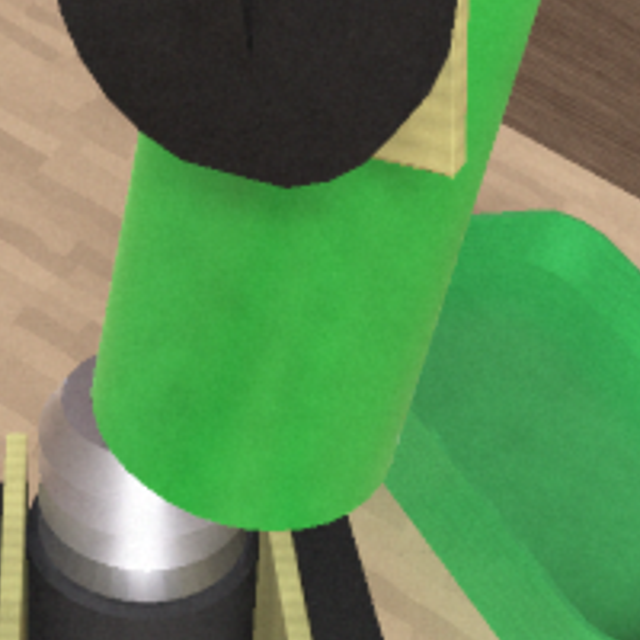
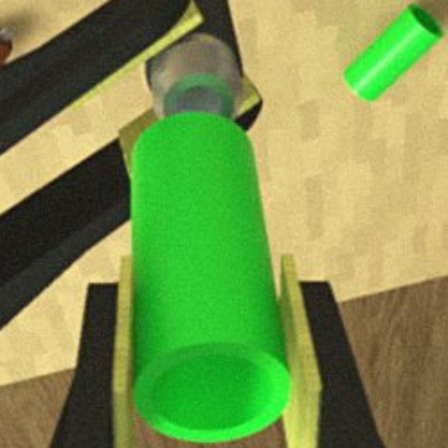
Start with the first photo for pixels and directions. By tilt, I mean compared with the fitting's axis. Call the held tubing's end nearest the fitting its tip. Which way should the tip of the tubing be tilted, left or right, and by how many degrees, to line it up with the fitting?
Right, 7.6 degrees

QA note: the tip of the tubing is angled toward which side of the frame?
Left

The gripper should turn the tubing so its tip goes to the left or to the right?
So the tip goes to the right.

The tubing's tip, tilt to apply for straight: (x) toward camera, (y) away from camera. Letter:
x

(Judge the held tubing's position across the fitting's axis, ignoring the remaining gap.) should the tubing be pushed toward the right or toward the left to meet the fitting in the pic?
toward the left

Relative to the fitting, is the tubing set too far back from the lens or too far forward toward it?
Too far forward toward the lens, 5.1 mm.

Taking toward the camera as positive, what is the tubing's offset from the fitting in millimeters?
5.1 mm

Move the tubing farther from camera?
Yes
